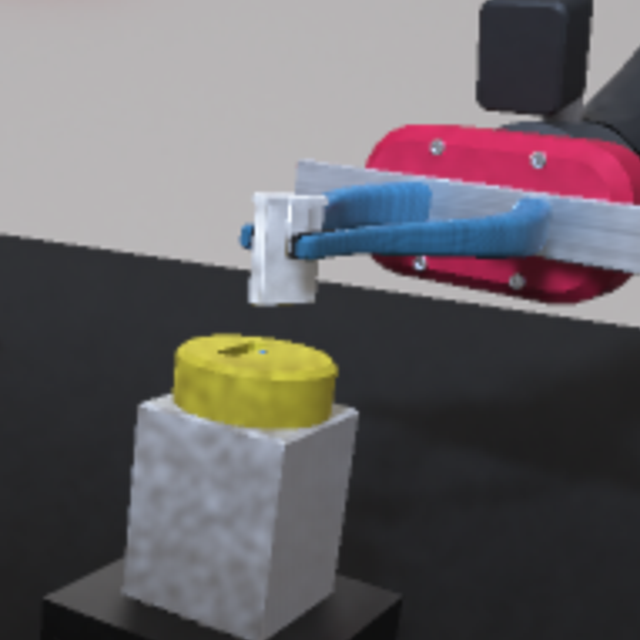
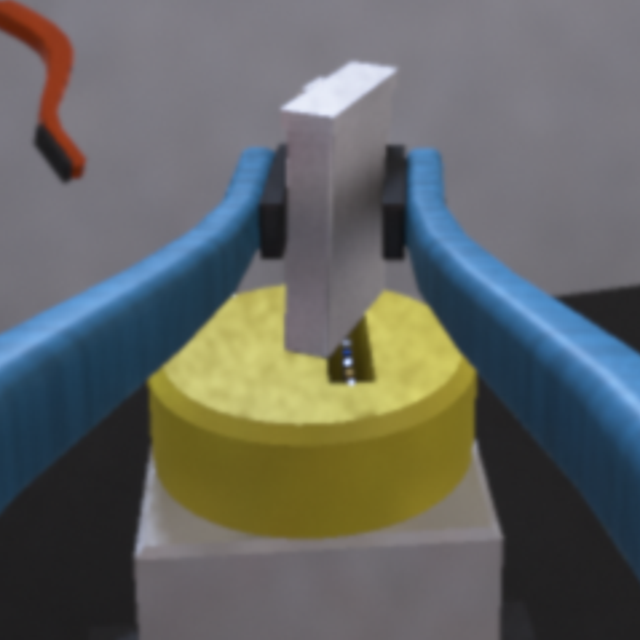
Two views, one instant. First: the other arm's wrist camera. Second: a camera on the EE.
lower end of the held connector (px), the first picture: x=282, y=302
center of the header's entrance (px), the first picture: x=243, y=349
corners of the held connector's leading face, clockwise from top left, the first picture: x=247, y=302, x=303, y=299, x=315, y=302, x=259, y=306
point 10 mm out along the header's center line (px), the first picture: x=247, y=309
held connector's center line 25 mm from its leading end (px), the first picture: x=290, y=201
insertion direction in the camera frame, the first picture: [-0.09, 0.95, 0.31]
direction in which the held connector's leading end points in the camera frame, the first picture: [-0.06, 0.95, 0.30]
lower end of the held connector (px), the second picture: x=336, y=320
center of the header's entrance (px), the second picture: x=347, y=346
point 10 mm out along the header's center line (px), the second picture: x=347, y=270
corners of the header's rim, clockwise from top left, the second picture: x=321, y=313, x=365, y=311, x=376, y=382, x=328, y=384
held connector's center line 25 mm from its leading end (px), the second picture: x=342, y=101
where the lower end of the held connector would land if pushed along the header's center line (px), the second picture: x=336, y=405
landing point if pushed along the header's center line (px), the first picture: x=277, y=342
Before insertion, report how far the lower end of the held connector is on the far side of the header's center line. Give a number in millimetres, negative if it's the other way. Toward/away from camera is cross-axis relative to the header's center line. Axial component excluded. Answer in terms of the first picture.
11.4
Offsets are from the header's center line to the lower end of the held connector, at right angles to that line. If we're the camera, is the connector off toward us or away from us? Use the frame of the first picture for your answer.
away from us
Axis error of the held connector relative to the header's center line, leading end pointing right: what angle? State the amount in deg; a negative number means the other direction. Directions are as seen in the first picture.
2
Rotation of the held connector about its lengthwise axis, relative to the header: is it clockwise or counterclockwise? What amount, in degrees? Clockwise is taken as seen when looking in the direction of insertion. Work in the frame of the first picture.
clockwise, 24 degrees
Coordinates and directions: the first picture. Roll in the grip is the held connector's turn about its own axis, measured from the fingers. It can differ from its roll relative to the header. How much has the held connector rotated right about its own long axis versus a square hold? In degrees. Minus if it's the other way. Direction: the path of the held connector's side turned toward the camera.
-18
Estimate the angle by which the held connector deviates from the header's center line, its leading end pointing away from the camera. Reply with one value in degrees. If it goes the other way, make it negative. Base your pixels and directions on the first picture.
-1
